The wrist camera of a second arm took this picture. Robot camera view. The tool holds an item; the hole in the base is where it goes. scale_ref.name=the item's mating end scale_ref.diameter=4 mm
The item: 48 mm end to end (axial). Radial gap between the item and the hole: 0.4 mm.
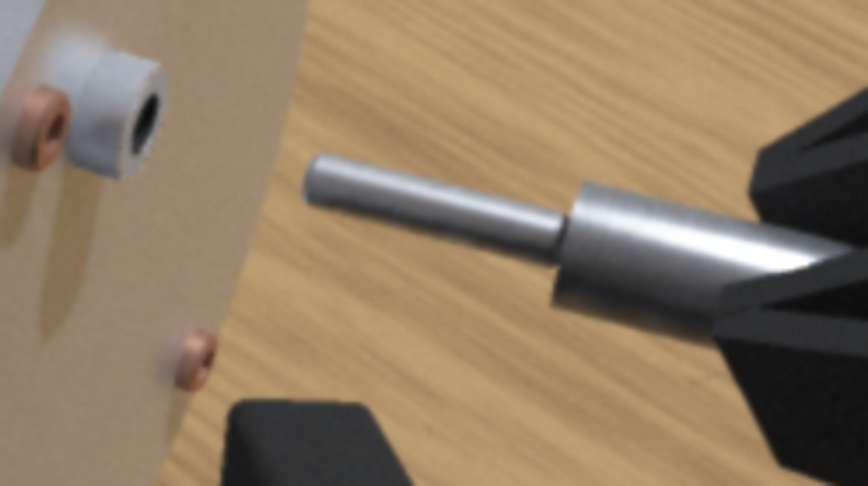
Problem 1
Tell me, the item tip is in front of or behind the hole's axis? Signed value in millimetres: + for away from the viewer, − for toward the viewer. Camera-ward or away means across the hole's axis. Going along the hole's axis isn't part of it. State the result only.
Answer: 3

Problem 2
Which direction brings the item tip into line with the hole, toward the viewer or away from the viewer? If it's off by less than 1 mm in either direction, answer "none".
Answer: toward

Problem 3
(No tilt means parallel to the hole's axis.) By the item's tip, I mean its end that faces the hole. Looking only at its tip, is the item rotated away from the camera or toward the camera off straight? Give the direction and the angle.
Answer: Toward the camera, 3.9°

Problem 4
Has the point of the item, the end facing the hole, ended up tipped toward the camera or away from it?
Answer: Toward the camera

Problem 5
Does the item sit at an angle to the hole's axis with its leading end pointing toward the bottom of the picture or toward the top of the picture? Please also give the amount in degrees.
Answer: down, 4.4°

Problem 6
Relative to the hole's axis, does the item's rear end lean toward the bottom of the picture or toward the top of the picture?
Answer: up

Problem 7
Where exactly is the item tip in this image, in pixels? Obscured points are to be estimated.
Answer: [307, 177]

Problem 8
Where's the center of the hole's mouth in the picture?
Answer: [144, 124]

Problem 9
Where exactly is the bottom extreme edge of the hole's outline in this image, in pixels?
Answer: [133, 156]

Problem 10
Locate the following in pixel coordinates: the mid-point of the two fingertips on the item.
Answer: [767, 304]

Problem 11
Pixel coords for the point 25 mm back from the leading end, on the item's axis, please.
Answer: [673, 270]

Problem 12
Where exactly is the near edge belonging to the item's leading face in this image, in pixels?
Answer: [304, 176]

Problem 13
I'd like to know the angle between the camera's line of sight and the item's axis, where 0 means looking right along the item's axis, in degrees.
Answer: 81.3°

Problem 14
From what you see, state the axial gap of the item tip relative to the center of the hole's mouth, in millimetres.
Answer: 12 mm

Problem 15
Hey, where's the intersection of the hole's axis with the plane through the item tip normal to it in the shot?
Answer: [297, 176]

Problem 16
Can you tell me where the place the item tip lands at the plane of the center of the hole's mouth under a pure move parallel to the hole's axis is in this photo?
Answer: [156, 126]
